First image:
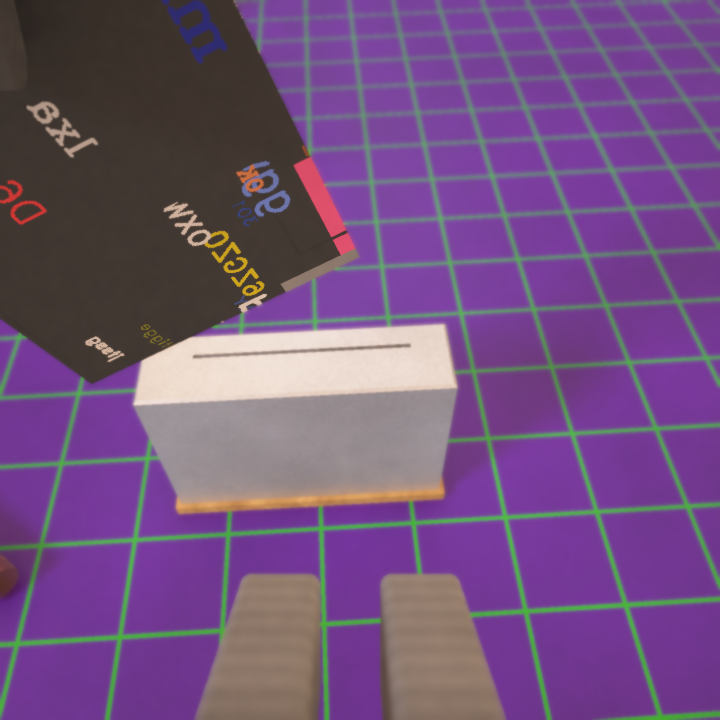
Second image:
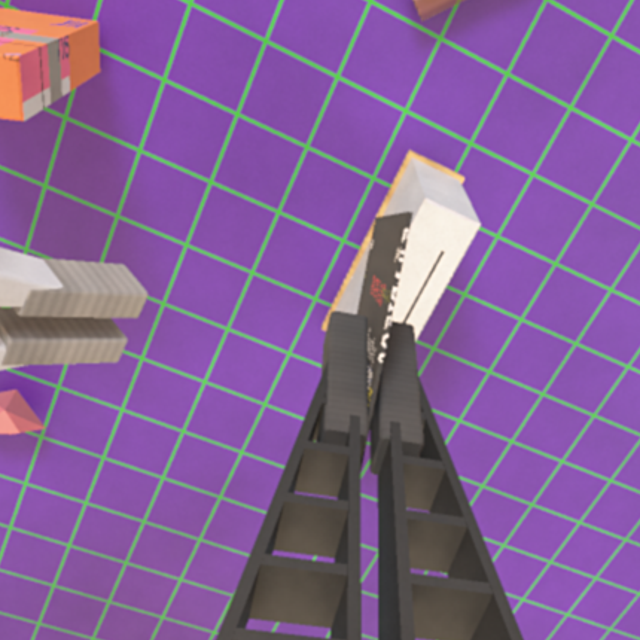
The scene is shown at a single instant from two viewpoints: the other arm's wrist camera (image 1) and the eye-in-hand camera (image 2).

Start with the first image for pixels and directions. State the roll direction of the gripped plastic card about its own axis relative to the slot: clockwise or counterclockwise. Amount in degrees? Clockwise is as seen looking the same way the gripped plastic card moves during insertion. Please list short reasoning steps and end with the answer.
Across its tip, its midline runs from (98, 379) to (352, 259)
Matched to the slot, that would run from (99, 352) to (358, 285)
So it's rolled about 14° counterclockwise
Answer: counterclockwise, 14°

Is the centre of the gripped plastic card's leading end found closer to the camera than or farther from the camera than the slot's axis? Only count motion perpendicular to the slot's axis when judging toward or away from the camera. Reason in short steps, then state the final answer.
The first image: tip at (222, 321), slot at (302, 351)
The second image: tip at (358, 312), slot at (405, 319)
Let g be the gap along the axis, d the offset away from the first image's camera, and s the offset to the right in the first image
s ≈ -15.0 mm
In the first image it looks 7.0 mm out along the axis: 0.64 g + 0.77 d + 0.06 s = 7.0
In the second image it looks -12.8 mm across the axis (right is positive): 0.89 d - 0.46 s = -12.8
Solving: g = 39.0 mm, d = -22.1 mm
Answer: closer

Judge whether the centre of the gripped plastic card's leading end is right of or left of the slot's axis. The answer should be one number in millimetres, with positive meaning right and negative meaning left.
-15.0

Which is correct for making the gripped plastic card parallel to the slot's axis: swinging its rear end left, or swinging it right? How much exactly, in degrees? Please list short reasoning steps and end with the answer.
Tip at (222, 321)
50 mm back along its center line: (23, 94)
If it were straight, that would be at (151, 42)
The difference has a component of 135.7 px left
At about 8.7 px/mm, that's 135.7 / 8.7 = 15.6 mm
Its rear end leans asin(15.6 / 50) = 18° that way, so its tip points right
Answer: right, 18°

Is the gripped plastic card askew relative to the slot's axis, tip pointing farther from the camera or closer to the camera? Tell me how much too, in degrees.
farther, 4°
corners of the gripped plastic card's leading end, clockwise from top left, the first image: (98, 378), (351, 257), (353, 261), (98, 381)
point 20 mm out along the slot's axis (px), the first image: (295, 295)
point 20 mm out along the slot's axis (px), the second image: (410, 346)
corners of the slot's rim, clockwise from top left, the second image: (440, 253), (443, 254), (373, 381), (370, 380)
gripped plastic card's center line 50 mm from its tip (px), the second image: (369, 334)
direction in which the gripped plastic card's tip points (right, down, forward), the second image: [-0.09, -0.19, 0.98]
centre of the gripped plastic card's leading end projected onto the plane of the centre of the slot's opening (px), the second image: (355, 262)
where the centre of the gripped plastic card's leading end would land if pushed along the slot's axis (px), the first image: (252, 437)
